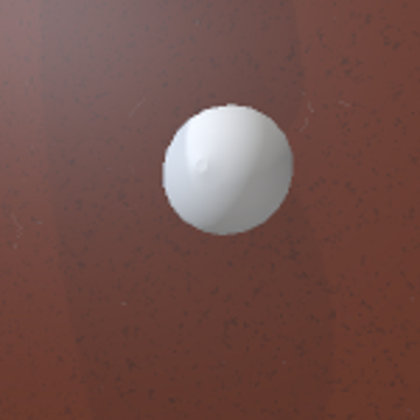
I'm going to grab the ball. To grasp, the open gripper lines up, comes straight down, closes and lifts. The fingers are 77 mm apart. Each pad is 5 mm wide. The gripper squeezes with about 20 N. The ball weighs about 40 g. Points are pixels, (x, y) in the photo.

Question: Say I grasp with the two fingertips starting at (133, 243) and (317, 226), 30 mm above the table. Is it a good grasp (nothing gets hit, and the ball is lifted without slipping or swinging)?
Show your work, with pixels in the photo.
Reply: Way in: clear.
The fingers overlap it by 6 mm from their tips.
They only catch its edge, so the first finger pushes it aside.
Answer: No
